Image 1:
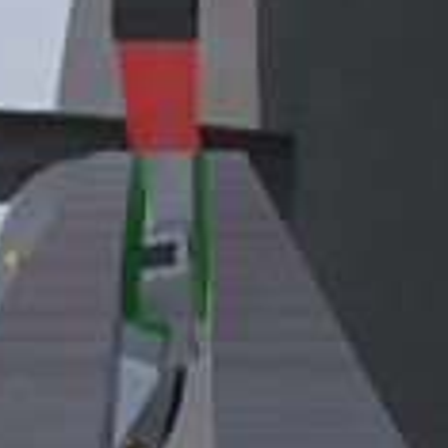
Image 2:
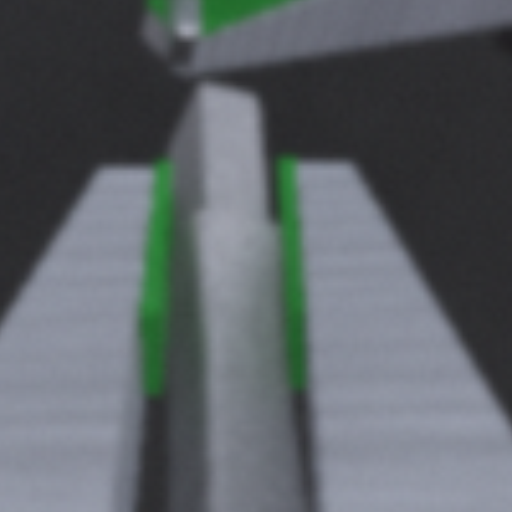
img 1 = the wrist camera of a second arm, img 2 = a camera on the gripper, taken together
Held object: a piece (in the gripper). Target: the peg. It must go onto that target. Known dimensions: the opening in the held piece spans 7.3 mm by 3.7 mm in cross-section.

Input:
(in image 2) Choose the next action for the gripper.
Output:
Turn the piece 9° anticlockwise, as seen from its rear end. Shift the piece 3.4 mm to the left and 1.7 mm away from the viewer. Then guide it straight on.
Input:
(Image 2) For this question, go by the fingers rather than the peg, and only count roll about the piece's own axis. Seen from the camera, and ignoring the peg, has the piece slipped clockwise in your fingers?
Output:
Yes
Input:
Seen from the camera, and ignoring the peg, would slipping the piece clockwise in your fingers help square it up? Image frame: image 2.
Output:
No
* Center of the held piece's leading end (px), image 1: [157, 255]
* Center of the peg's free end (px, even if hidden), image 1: [170, 208]
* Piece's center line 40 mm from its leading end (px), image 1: [162, 318]
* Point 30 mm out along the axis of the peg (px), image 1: [174, 263]
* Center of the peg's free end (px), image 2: [183, 51]
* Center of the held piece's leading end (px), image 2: [212, 121]
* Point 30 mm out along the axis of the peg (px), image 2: [185, 238]
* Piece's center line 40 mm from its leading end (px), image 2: [231, 434]
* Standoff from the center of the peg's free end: 14.5 mm
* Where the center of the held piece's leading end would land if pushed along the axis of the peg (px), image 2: [209, 39]
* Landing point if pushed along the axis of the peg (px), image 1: [154, 228]
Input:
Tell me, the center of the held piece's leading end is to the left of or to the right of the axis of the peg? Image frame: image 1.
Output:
Left
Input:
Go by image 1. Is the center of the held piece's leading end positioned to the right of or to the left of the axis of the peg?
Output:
Left
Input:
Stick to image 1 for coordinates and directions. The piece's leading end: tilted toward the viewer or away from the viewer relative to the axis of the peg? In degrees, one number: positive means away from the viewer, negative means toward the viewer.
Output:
1
